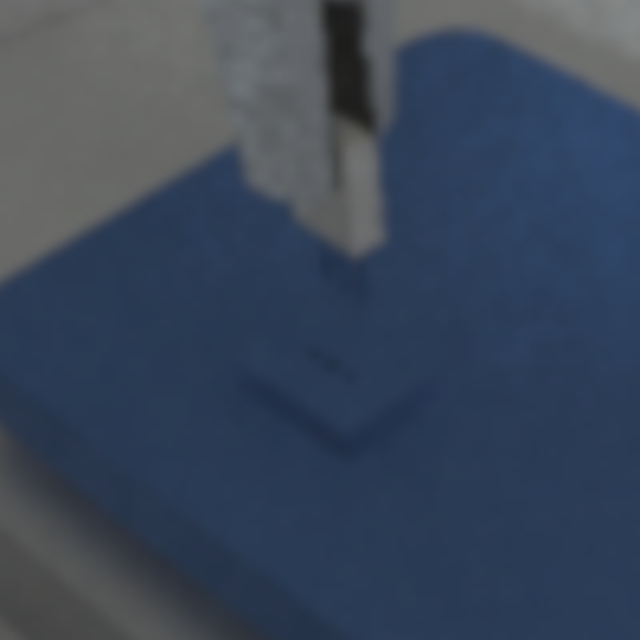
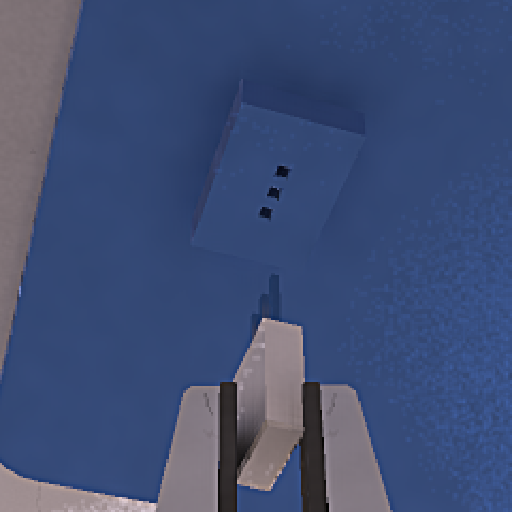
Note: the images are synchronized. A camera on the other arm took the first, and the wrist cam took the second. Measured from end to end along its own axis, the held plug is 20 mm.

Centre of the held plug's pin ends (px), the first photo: [345, 291]
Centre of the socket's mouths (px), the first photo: [332, 364]
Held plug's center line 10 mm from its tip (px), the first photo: [336, 209]
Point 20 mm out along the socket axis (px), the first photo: [314, 206]
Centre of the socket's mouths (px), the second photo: [274, 193]
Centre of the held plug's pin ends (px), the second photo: [264, 297]
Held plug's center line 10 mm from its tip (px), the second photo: [266, 374]
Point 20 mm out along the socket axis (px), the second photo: [278, 337]
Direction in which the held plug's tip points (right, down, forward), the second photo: [0.02, -0.79, 0.62]
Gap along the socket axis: 11.4 mm
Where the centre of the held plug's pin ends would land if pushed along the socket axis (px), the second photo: [262, 219]
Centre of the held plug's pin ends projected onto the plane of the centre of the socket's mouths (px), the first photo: [354, 379]

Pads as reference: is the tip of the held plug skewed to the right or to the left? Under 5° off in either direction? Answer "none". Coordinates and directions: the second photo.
none

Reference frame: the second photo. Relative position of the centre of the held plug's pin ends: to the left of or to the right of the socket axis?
Left

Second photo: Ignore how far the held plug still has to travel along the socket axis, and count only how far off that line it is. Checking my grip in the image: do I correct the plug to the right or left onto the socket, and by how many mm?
Right, 1.2 mm

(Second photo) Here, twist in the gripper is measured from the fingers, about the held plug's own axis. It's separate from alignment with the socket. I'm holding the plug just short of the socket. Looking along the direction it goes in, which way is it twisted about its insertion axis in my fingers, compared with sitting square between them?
Clockwise

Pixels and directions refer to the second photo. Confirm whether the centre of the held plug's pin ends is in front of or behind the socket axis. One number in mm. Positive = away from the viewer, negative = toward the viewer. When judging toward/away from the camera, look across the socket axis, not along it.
3.1

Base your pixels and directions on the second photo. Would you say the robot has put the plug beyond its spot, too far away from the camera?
Yes
